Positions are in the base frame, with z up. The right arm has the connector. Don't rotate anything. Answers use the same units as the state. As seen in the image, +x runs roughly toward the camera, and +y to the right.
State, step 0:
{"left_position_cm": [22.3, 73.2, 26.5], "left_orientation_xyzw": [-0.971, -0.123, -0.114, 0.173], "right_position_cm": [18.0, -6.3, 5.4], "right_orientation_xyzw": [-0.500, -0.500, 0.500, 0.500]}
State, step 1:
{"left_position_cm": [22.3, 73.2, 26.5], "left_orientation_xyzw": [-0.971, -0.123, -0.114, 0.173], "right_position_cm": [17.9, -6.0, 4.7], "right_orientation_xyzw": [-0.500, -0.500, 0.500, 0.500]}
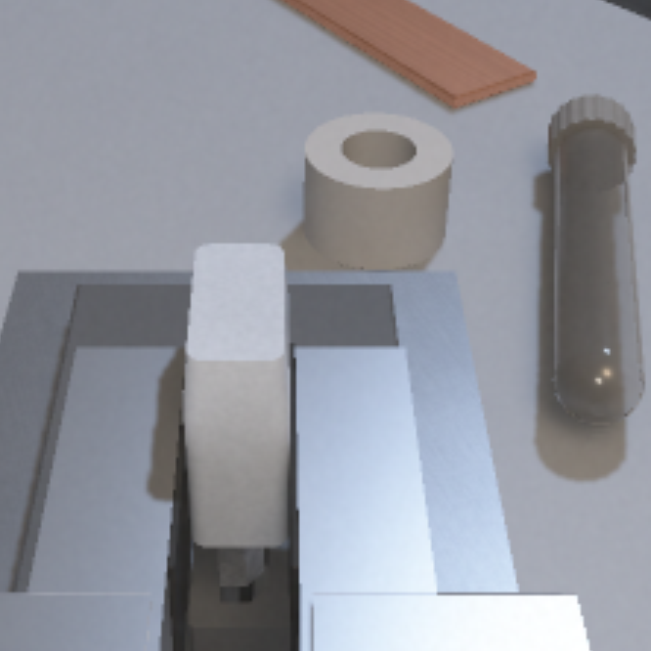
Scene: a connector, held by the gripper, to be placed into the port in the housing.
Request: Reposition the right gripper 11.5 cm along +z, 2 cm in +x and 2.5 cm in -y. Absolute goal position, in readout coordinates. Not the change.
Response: [19.9, -8.5, 16.2]
